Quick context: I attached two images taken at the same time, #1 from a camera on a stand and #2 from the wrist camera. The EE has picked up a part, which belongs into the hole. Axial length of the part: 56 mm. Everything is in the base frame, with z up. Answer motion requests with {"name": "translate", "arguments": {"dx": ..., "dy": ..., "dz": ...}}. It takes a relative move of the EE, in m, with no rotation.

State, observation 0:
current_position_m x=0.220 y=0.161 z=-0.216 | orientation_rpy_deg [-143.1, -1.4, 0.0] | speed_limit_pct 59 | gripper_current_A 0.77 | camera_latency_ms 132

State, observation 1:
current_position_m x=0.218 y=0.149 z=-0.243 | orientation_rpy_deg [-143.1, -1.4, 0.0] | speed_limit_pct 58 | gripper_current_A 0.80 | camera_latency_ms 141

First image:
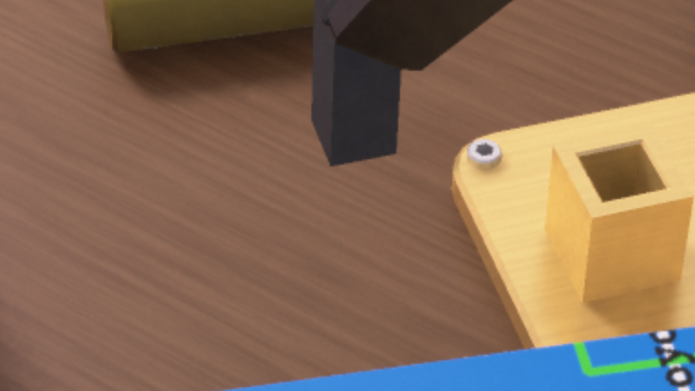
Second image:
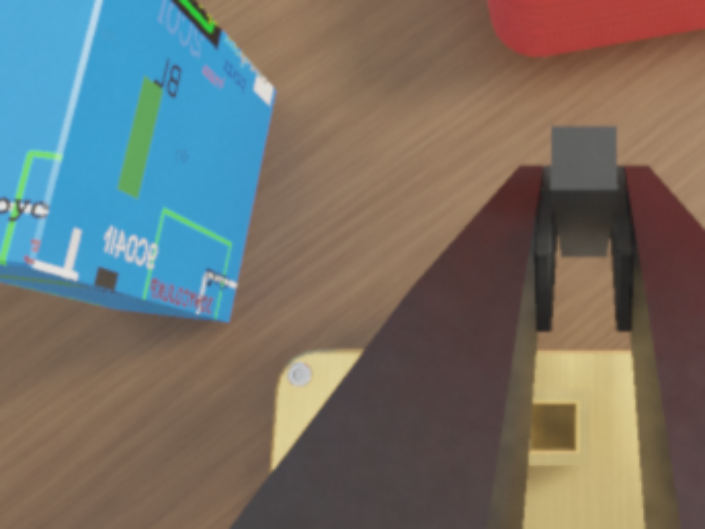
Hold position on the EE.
{"name": "translate", "arguments": {"dx": 0.000, "dy": 0.000, "dz": 0.000}}
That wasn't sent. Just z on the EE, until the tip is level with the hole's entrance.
{"name": "translate", "arguments": {"dx": 0.000, "dy": 0.000, "dz": -0.011}}
